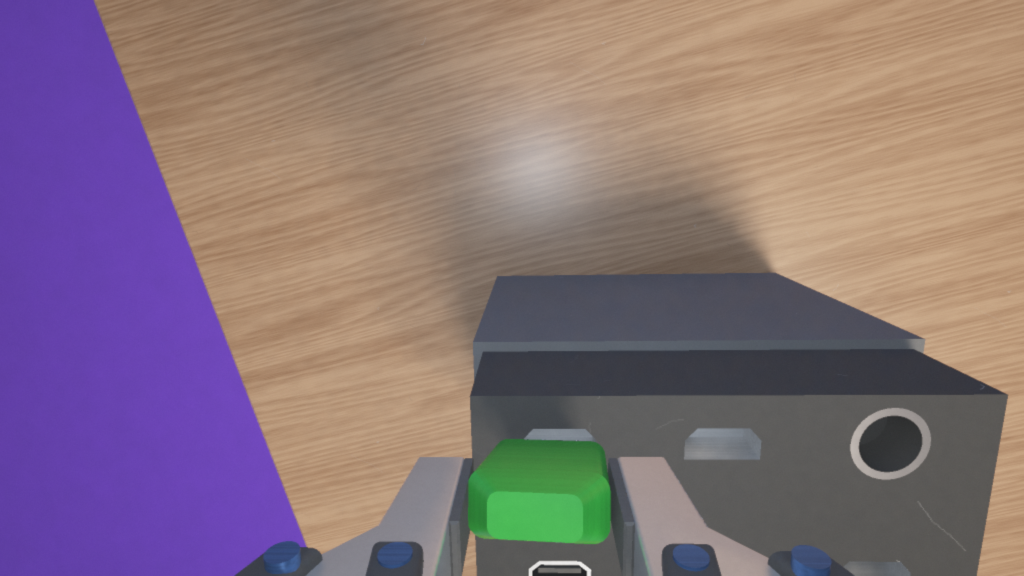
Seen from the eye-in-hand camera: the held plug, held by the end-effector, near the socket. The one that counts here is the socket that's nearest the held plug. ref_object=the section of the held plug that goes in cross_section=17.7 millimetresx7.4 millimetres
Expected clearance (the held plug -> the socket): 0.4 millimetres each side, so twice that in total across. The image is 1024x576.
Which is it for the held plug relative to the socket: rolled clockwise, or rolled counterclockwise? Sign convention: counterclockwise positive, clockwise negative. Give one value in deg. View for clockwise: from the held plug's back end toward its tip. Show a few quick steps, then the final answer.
Across its tip, its midline runs from (516, 454) to (590, 456)
Matched to the socket, that would run from (516, 454) to (590, 456)
So it's rolled about 0°
So: 0
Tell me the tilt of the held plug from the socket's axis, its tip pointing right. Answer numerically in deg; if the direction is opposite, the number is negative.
4
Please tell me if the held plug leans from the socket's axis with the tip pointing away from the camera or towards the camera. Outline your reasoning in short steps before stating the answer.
Tip at (552, 455)
30 mm back along its center line: (542, 488)
If it were straight, that would be at (557, 535)
The difference has a component of 42.6 px towards the camera
At about 4.79 px/mm, that's 42.6 / 4.79 = 8.9 mm
Its back end leans asin(8.9 / 30) = 17° that way, so its tip points away from the camera
So: away
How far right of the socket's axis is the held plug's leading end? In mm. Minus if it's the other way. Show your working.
Tip at (552, 455), socket at (559, 444)
Gap along the axis ≈ 5.6 mm
Pushed straight in, it lands at (552, 444)
Its miss has a component of 6.9 px left
Scale that way ≈ 4.02 px/mm
Offset = 6.9 / 4.02 = 1.7 mm
So: -1.7
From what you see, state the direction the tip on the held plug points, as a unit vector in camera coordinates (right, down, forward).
[0.13, 0.08, 0.99]
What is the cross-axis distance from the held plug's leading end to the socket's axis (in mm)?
1.7
